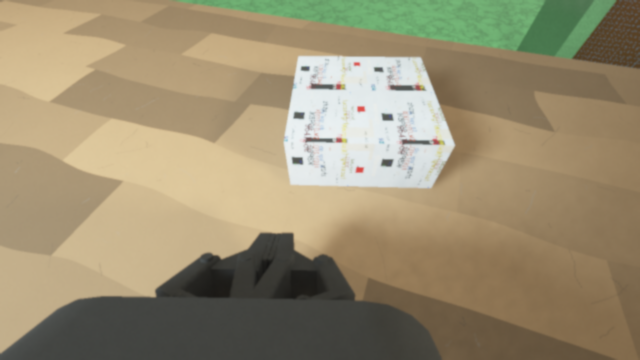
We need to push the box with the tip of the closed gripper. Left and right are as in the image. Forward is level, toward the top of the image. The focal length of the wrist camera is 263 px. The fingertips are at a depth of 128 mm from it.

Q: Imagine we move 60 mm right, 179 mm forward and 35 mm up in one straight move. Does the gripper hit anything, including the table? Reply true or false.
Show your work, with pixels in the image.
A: Path of the gripper's tip: (277, 253) to (369, 20)
Height above the table: 30 mm to 65 mm
After 69 mm, a finger hits the box at (335, 142).
Answer: true

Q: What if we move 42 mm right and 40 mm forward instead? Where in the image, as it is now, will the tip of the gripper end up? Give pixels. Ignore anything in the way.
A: (356, 187)

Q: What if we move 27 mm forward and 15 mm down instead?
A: (285, 220)

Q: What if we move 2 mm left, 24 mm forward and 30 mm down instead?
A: (284, 235)

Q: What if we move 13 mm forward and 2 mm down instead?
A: (280, 230)

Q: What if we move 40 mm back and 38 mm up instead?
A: (245, 338)

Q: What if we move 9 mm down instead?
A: (280, 260)
